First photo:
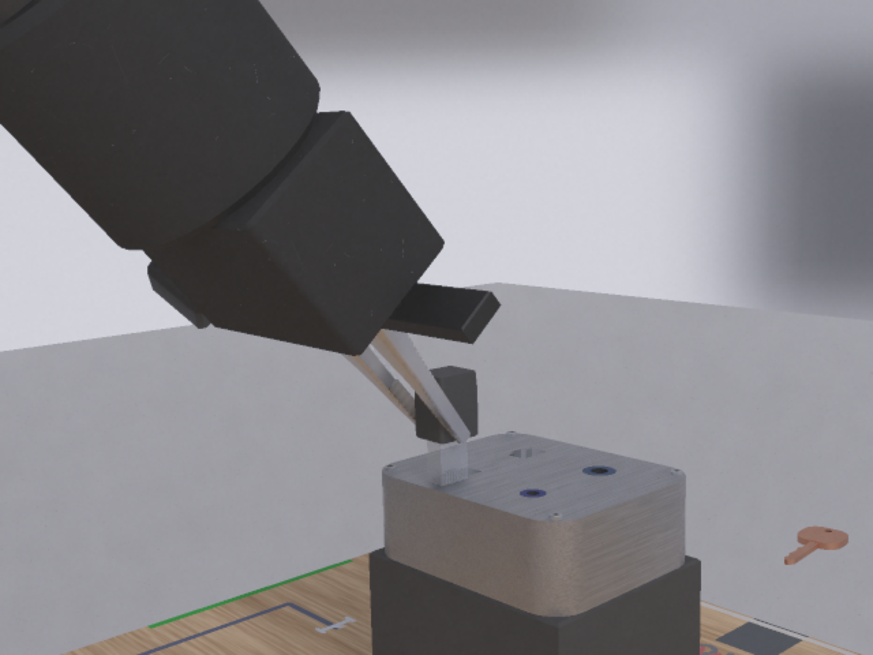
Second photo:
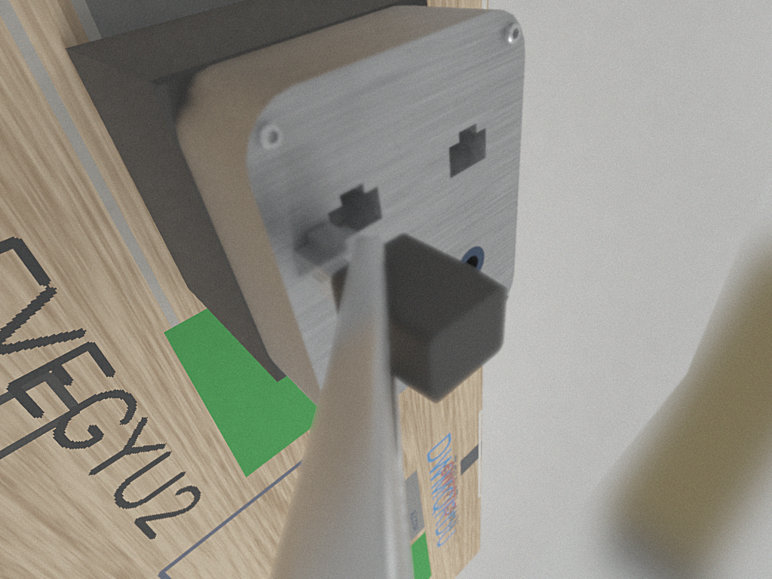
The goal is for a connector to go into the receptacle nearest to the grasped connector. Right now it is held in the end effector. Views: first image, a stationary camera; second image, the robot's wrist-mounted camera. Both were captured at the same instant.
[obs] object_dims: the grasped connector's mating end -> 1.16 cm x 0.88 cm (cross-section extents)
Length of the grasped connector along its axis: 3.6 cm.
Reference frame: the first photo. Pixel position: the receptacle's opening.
[461, 473]
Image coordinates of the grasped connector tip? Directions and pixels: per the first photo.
[448, 480]
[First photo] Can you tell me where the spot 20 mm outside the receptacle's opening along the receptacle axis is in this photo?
[460, 415]
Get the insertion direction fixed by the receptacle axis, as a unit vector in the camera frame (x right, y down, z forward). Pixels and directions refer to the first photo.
[0.02, 0.99, 0.16]
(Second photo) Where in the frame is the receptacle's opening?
[356, 215]
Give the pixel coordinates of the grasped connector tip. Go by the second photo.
[322, 251]
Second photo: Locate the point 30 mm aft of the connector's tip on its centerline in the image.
[437, 324]
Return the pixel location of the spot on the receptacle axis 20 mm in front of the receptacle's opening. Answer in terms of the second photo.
[429, 253]
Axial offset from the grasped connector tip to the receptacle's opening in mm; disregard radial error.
0.2 mm
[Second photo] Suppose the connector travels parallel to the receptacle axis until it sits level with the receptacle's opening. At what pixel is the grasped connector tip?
[322, 251]
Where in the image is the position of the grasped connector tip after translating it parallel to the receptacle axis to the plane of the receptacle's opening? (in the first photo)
[448, 481]
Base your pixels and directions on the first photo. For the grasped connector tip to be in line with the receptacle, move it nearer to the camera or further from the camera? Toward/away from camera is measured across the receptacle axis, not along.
Further
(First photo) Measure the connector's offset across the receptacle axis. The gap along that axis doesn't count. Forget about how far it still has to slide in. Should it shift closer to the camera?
No
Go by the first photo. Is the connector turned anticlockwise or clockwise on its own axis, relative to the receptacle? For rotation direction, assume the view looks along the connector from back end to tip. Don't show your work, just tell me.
Clockwise
